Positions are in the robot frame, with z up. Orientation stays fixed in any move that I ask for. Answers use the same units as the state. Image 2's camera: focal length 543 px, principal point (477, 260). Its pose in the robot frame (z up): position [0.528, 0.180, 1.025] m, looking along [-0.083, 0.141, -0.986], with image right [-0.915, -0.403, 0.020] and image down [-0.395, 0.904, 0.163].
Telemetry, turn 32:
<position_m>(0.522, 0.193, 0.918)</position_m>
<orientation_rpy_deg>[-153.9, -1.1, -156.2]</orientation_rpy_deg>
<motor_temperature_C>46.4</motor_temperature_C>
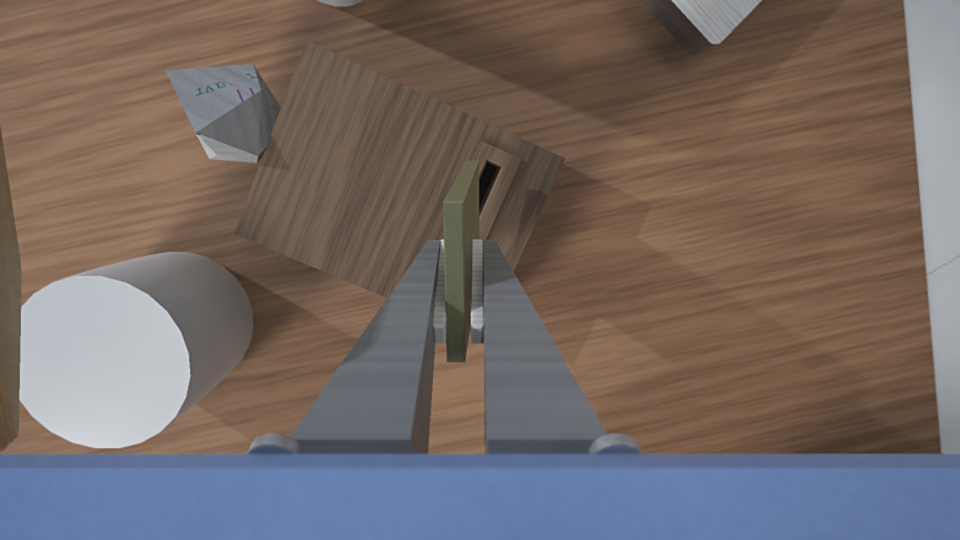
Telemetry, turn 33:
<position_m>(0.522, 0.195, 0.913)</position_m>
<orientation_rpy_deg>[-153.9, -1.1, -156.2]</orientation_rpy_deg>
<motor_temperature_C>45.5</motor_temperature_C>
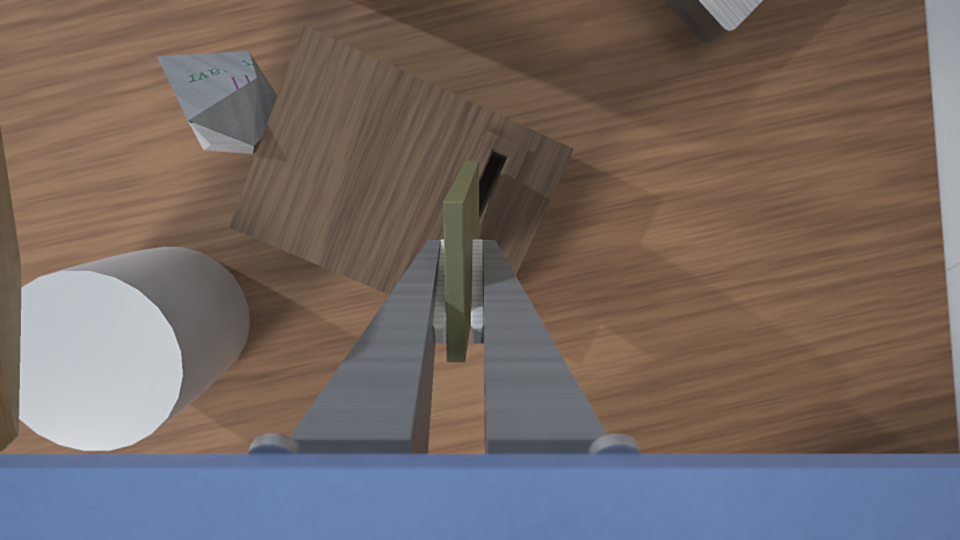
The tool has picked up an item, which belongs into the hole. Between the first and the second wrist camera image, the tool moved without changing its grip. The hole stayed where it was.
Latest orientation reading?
[-153.9, -1.1, -156.2]

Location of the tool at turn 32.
(0.522, 0.193, 0.918)

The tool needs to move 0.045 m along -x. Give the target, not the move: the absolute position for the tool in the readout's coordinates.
(0.477, 0.195, 0.913)
